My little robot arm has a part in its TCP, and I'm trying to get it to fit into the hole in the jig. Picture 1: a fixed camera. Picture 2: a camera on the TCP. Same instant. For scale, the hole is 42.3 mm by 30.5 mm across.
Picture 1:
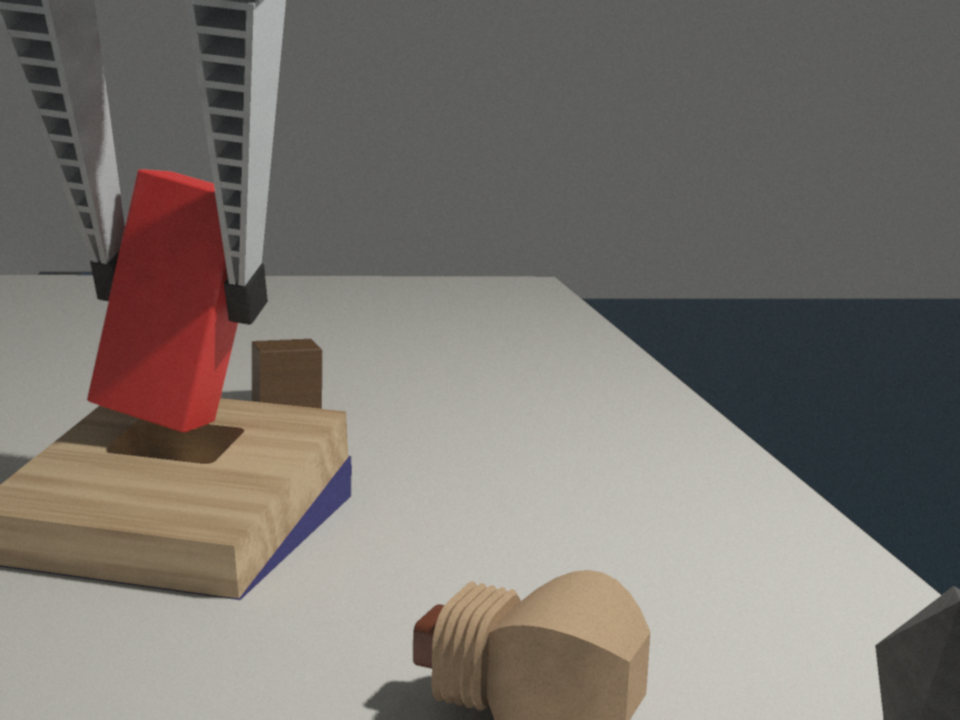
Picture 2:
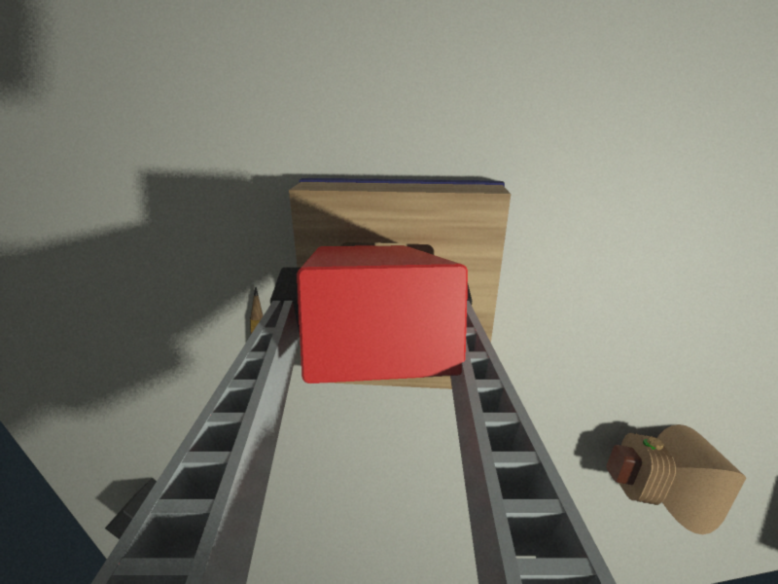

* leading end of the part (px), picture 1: [151, 411]
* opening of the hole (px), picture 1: [175, 440]
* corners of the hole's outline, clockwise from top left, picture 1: [100, 452], [141, 416], [247, 428], [212, 465]
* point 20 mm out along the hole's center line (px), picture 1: [170, 388]
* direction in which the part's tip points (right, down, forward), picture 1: [-0.26, 0.95, 0.16]
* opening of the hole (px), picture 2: [386, 274]
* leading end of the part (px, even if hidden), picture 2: [363, 277]
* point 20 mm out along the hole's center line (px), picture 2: [382, 294]
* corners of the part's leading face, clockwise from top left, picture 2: [318, 247], [405, 246], [405, 304], [320, 307]
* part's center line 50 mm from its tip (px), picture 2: [372, 297]
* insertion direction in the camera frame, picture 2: [0.08, -0.44, 0.90]
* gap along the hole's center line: 9.0 mm
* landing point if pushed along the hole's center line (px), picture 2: [365, 269]
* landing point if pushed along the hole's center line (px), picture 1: [154, 434]
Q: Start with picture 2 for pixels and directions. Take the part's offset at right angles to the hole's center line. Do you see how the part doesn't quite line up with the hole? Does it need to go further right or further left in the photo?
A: It needs to go further right.
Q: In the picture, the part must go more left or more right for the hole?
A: More right
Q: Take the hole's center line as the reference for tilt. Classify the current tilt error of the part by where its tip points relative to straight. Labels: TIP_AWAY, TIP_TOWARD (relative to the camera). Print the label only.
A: TIP_AWAY
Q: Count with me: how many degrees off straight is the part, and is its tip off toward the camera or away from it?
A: 18.8 degrees, away from the camera.
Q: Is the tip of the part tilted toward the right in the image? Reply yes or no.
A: no
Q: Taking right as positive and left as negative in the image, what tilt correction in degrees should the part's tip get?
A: 7.0°
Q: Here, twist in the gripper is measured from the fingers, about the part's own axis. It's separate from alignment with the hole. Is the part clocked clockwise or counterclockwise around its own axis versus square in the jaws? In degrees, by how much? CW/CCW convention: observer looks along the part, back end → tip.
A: counterclockwise, 0.4°
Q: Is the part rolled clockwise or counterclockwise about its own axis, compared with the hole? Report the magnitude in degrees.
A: 0.0°
